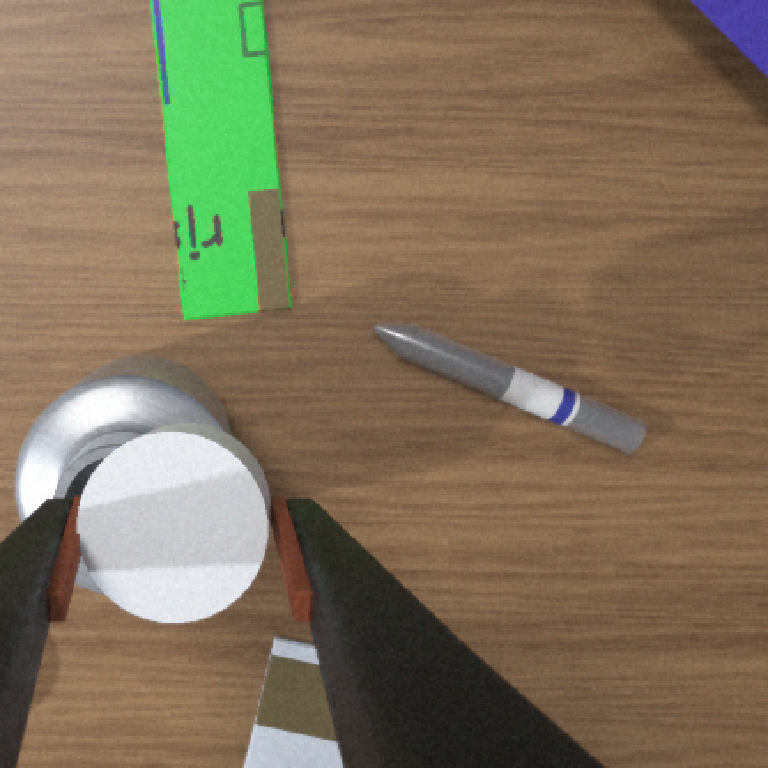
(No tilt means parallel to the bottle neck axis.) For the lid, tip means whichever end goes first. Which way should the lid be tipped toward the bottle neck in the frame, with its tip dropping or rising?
rising
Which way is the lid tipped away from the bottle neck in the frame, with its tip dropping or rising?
dropping
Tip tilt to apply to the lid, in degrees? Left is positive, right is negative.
+5°
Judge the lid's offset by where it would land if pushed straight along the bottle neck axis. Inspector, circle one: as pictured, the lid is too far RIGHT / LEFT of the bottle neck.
Right
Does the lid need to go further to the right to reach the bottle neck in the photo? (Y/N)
N
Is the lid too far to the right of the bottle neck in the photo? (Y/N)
Y
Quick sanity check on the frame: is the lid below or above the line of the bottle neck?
Above
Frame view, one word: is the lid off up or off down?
up
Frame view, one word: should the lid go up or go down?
down
